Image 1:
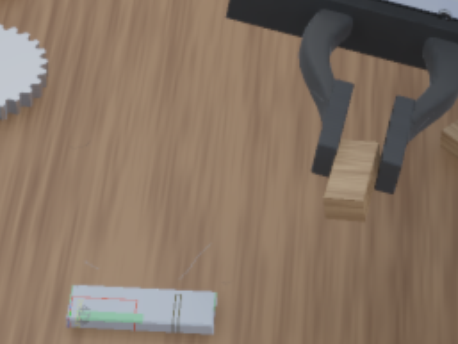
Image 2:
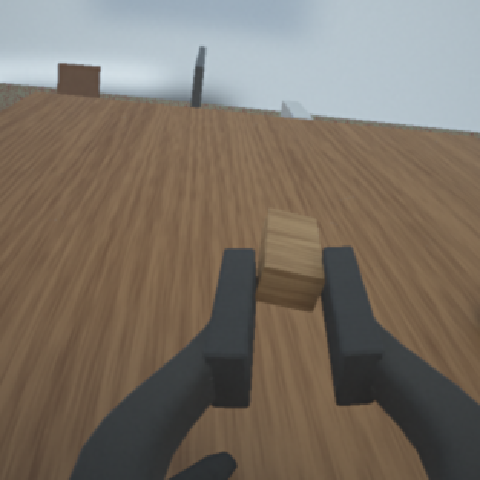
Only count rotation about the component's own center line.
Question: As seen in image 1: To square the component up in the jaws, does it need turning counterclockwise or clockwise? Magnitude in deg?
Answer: Clockwise, 15 degrees

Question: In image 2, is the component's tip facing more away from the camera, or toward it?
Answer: Away
